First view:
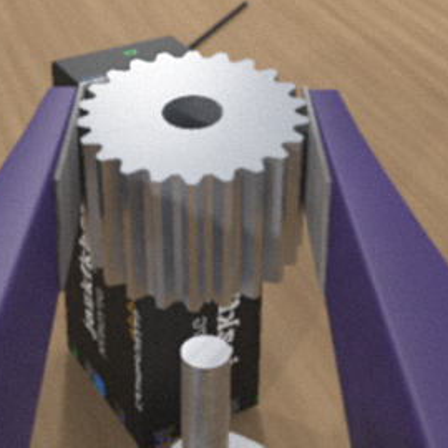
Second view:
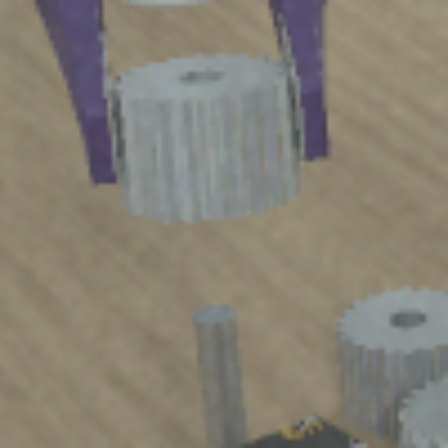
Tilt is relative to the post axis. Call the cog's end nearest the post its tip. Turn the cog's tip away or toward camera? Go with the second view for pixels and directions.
away
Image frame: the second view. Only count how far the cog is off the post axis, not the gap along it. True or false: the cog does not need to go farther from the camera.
True
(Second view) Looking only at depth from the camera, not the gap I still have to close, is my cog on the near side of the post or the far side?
It's on the far side.
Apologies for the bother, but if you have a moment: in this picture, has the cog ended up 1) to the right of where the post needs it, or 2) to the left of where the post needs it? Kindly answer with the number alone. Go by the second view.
1
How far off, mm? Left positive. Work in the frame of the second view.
-2 mm
